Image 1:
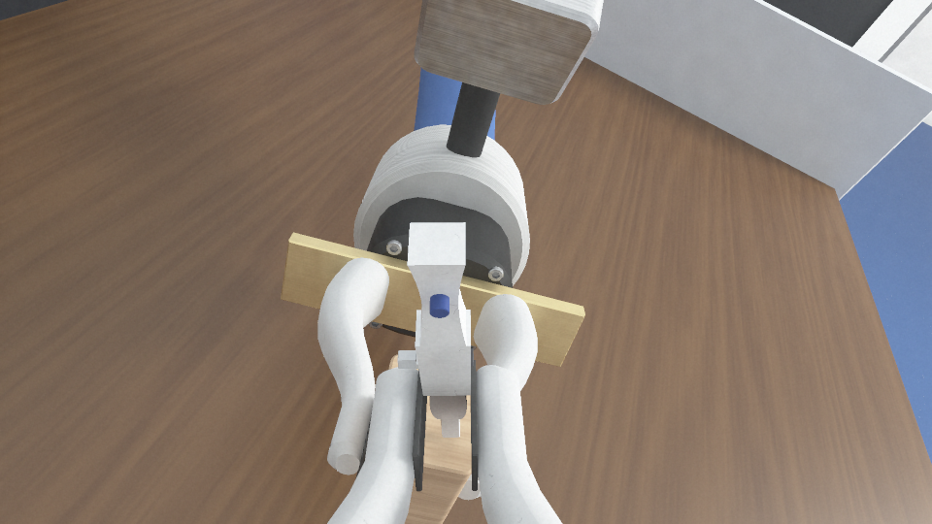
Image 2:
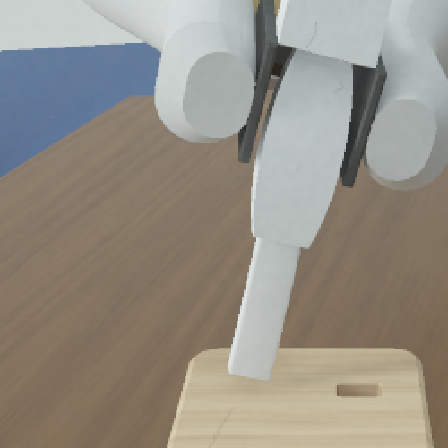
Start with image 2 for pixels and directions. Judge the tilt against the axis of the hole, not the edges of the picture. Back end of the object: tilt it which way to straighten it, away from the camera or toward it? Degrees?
Toward the camera, 13°
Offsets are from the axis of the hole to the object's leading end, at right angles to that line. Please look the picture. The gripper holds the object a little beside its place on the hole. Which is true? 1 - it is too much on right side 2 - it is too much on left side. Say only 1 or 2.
2
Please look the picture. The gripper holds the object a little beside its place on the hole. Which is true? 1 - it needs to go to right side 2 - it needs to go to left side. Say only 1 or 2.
1
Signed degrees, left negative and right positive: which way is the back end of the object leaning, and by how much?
+14°
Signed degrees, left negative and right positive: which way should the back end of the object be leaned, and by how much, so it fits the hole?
-14°
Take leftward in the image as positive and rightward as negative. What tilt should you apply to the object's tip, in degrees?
-14°
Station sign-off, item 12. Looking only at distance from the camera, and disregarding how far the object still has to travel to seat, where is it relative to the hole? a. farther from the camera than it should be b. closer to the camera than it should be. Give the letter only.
a
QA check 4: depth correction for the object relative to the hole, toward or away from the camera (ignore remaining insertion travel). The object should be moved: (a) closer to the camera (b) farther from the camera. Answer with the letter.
a
